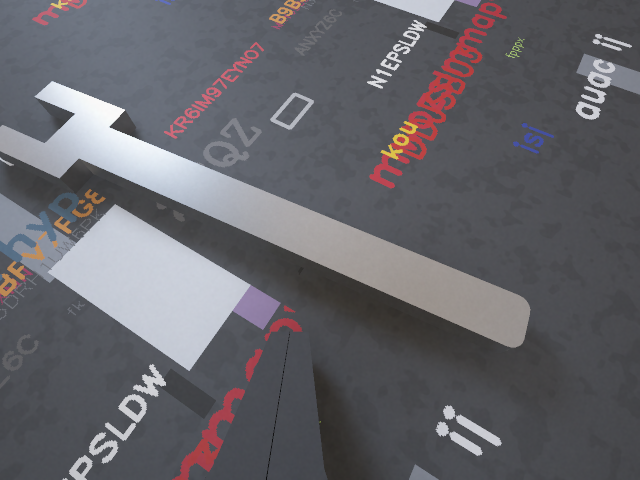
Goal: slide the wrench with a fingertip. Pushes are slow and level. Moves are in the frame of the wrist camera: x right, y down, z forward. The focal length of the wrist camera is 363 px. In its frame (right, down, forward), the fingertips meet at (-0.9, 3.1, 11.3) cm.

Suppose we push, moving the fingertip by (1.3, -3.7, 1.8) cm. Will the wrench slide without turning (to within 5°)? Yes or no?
No

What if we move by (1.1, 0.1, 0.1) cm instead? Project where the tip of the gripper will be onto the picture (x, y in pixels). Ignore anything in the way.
(324, 342)
